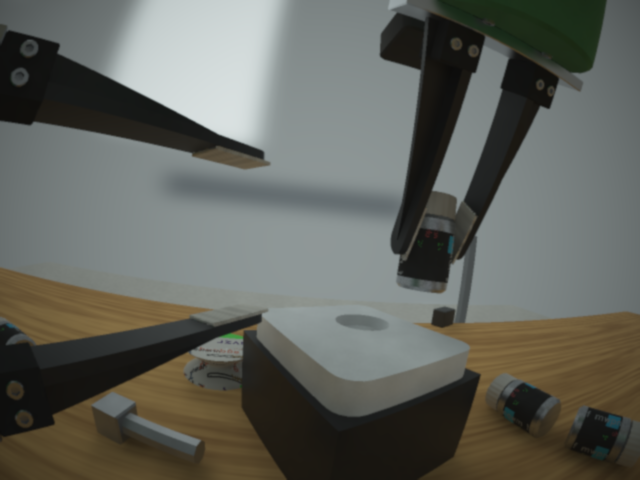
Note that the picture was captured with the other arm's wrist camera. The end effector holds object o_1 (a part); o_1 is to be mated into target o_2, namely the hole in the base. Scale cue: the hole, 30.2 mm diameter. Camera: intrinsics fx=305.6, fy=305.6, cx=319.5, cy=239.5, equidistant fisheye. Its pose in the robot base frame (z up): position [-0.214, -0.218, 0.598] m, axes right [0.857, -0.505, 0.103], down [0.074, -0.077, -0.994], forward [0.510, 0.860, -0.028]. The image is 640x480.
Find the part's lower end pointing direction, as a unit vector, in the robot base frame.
[-0.07, -0.02, -1.00]
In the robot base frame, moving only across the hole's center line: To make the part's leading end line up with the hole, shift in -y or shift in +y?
+y
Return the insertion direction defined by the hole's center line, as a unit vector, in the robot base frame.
[0.00, 0.00, -1.00]
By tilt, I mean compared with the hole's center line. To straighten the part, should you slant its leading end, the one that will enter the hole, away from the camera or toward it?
away
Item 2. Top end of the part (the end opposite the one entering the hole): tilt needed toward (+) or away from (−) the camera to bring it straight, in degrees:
4°
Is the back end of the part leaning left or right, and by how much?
Right, 2°
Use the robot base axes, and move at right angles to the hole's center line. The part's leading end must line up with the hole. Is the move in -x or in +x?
-x
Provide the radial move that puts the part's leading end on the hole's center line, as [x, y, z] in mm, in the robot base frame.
[-24.2, 16.7, 0.0]
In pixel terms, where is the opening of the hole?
[362, 321]
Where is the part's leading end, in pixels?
[420, 289]
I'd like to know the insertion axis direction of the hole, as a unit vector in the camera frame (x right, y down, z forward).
[-0.10, 0.99, 0.03]
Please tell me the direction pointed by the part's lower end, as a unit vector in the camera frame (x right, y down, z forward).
[-0.15, 0.99, -0.03]
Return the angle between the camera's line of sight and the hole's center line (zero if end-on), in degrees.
74°
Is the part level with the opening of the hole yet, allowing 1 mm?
No
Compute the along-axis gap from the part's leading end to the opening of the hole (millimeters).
20.9 mm
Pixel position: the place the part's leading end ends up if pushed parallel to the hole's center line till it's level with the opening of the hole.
[414, 326]
